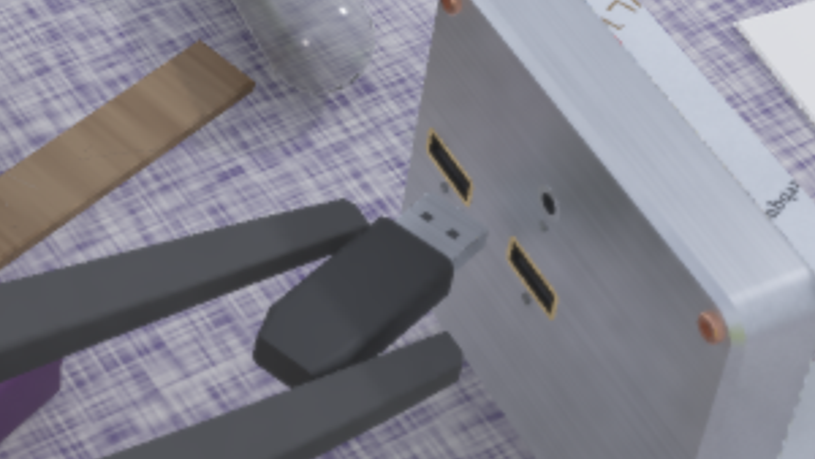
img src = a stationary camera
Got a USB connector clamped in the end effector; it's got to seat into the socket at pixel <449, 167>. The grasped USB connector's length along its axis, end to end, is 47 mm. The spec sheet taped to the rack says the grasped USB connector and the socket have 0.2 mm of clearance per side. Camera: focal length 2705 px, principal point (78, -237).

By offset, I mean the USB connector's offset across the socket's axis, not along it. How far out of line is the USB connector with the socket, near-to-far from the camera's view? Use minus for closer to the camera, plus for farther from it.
-5.4 mm

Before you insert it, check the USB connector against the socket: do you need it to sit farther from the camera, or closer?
Farther

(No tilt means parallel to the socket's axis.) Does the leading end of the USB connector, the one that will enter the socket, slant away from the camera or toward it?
away

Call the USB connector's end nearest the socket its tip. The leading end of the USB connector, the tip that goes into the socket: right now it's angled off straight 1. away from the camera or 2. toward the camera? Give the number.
1

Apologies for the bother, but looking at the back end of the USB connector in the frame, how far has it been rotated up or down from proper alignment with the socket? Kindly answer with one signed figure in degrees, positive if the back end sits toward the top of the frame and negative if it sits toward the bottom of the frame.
-15°

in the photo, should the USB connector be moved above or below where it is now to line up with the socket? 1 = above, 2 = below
1

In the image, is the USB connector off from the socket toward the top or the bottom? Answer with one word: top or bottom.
bottom
